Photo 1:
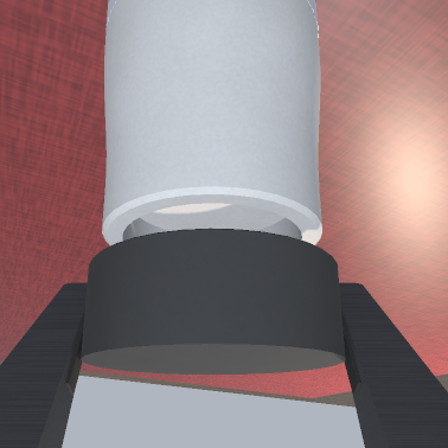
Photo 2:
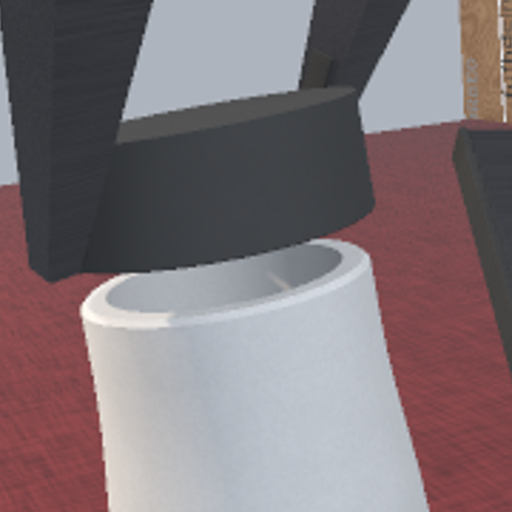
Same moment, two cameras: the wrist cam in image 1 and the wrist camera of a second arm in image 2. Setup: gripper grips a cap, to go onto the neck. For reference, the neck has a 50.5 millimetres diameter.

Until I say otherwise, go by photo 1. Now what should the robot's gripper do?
It's lined up and straight, so slide it straight on.
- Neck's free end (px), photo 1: (212, 243)
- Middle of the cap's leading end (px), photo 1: (213, 276)
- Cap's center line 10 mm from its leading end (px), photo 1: (213, 319)
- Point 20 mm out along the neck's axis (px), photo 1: (212, 328)
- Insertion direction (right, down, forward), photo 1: [0.00, -0.96, 0.28]
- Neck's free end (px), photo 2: (223, 274)
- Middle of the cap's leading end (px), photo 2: (215, 229)
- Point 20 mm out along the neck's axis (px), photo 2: (202, 161)
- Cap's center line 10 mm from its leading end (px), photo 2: (204, 172)
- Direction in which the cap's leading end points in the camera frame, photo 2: [0.18, 0.98, 0.08]
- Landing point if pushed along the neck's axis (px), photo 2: (223, 275)
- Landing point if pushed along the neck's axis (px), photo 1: (213, 243)

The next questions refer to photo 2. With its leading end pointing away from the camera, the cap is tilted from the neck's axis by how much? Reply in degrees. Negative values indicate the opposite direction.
0

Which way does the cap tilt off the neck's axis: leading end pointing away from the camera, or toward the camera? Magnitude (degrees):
0°
